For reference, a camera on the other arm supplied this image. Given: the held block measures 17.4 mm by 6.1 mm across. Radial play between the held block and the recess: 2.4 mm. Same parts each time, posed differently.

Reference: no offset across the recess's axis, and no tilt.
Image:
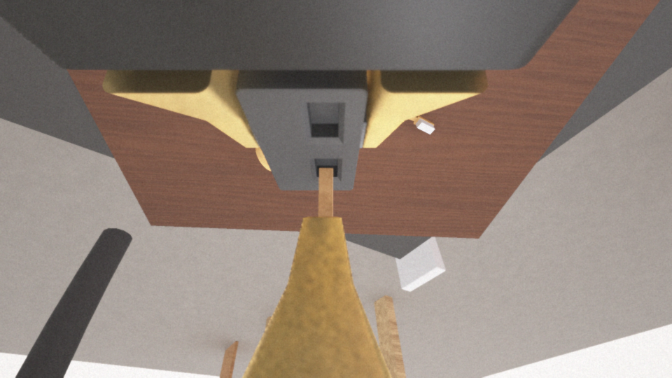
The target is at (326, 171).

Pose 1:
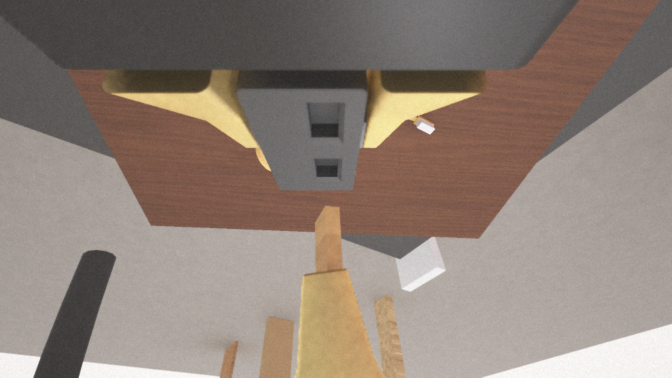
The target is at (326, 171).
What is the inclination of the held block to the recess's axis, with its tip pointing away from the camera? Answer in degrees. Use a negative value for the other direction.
9
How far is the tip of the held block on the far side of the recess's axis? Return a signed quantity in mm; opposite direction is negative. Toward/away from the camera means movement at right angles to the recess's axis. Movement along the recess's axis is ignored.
-4.9
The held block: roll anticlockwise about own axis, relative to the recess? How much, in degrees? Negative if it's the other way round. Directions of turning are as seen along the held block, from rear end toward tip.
-18
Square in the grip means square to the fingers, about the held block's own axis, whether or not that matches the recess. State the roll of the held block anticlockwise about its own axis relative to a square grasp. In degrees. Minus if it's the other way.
-18
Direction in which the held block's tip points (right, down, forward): [-0.04, -0.86, 0.50]
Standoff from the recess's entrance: 23.3 mm

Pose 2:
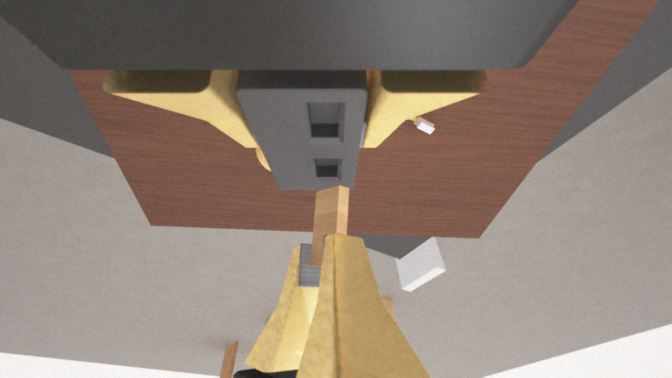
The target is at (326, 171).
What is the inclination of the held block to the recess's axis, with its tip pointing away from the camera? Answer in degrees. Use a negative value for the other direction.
-6
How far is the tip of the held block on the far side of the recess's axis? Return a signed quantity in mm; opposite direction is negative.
2.8
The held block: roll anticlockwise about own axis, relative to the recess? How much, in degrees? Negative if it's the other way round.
-40
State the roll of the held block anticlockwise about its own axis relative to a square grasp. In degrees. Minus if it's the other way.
-6
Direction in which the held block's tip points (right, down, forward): [0.07, -0.96, 0.26]
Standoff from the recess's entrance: 8.1 mm

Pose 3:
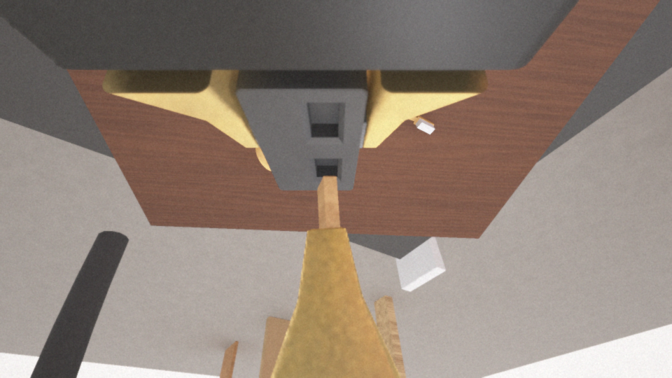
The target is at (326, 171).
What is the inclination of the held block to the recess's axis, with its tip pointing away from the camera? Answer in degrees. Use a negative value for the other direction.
-3
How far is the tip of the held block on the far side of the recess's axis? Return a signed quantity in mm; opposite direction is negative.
0.6
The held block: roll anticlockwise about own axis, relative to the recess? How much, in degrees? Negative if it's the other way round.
-12
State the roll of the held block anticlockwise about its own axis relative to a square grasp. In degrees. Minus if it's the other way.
-12
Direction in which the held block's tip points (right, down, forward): [-0.06, -0.95, 0.31]
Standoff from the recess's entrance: 5.6 mm

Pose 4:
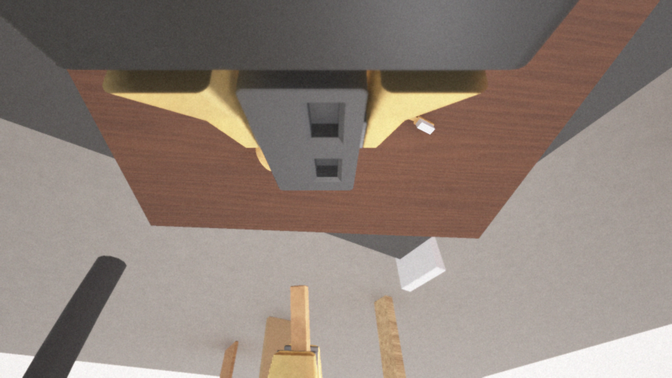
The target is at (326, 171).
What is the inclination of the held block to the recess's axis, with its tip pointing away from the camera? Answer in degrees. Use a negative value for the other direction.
-2
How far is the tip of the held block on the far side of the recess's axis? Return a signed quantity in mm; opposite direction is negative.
11.8
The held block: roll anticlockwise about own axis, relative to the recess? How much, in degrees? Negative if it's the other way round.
0
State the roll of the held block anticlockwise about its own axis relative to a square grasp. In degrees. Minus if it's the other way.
0
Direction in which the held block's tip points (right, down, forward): [-0.07, -0.94, 0.33]
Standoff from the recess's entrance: 52.1 mm

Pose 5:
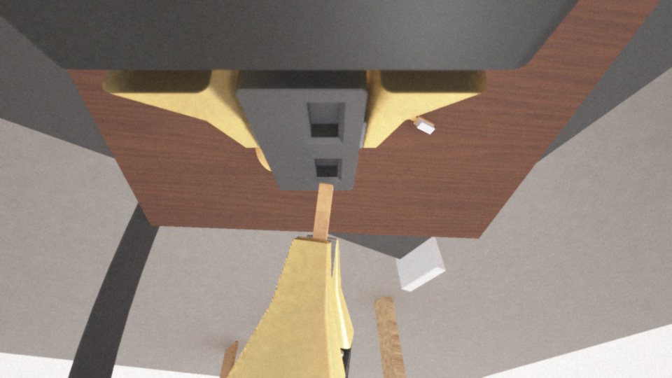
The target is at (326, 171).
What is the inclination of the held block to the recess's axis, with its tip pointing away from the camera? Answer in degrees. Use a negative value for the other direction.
-16
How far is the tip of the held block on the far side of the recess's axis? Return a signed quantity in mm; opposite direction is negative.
2.0
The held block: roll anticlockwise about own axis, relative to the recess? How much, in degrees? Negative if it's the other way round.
-1
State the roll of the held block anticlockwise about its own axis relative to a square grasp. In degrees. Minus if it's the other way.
-8
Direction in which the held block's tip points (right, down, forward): [0.12, -0.99, 0.10]
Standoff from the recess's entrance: 6.6 mm

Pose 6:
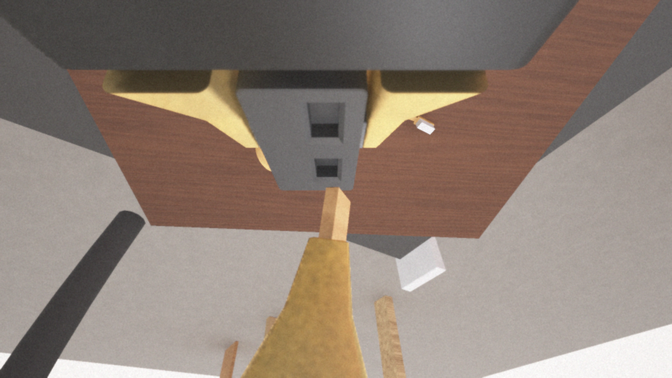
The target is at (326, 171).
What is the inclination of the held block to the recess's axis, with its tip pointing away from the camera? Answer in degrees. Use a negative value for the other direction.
1
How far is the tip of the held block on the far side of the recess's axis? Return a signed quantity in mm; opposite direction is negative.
-0.3
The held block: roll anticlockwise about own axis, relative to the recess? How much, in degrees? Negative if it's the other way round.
20
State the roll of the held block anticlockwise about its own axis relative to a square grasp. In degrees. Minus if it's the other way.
20
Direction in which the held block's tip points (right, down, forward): [0.13, -0.91, 0.38]
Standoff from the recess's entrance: 12.0 mm

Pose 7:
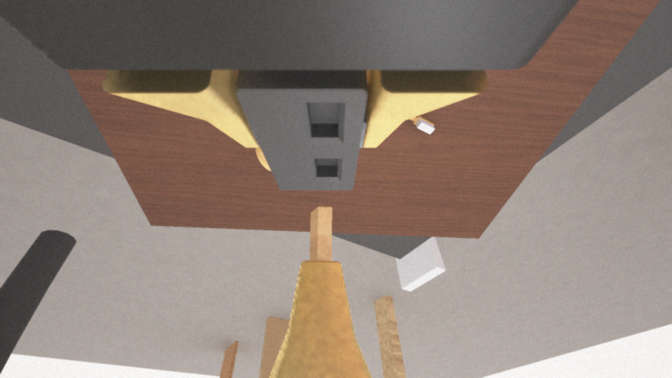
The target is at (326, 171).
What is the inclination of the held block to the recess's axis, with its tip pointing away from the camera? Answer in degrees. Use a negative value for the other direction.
-9
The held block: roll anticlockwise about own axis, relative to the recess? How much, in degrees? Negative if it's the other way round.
-15
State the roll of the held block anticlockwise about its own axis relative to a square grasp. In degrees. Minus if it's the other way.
-7
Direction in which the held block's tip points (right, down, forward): [0.00, -0.97, 0.23]
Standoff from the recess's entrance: 19.3 mm
